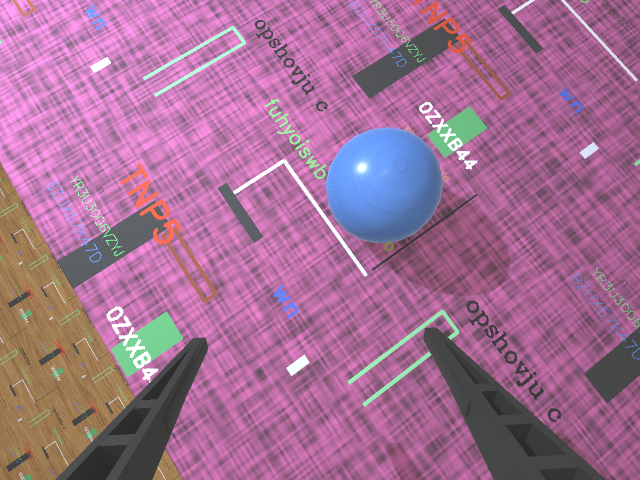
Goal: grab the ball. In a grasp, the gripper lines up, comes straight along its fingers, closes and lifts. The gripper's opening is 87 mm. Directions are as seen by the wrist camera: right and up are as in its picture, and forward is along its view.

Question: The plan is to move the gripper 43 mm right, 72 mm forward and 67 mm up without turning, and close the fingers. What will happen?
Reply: It's held firmly, and lifts cleanly.

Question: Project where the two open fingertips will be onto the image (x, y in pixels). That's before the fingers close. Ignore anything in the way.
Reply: [317, 200] and [446, 196]
